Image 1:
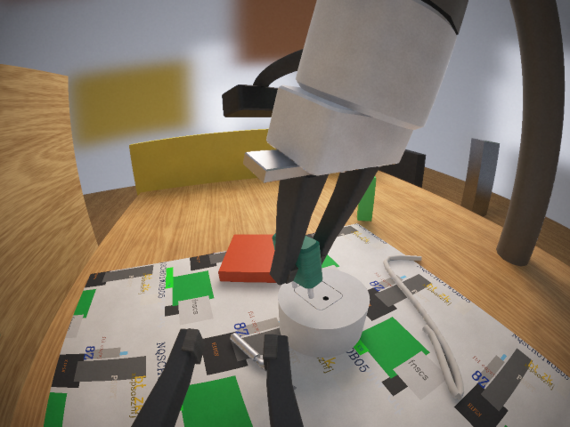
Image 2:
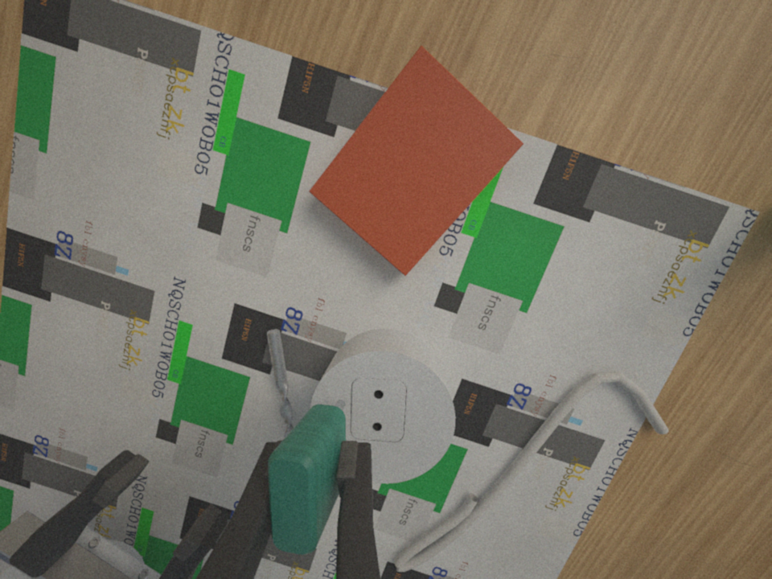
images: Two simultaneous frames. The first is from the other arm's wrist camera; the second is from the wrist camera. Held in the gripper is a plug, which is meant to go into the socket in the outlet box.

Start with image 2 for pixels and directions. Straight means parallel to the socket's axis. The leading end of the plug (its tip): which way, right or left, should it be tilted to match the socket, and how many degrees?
Left, 8°
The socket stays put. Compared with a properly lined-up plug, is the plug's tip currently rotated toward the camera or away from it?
The tip is rotated 2° away from the camera.
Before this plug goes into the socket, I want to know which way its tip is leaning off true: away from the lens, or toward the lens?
Away from the lens
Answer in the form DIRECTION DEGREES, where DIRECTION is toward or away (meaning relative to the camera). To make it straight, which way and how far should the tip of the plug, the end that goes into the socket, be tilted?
toward 2
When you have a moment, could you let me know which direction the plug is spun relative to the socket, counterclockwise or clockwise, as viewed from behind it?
Counterclockwise
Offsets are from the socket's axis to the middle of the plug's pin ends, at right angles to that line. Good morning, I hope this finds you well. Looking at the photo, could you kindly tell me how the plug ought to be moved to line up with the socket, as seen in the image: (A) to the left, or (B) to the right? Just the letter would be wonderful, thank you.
B
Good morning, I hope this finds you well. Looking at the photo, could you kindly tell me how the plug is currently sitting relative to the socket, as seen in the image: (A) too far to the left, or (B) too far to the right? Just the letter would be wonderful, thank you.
A
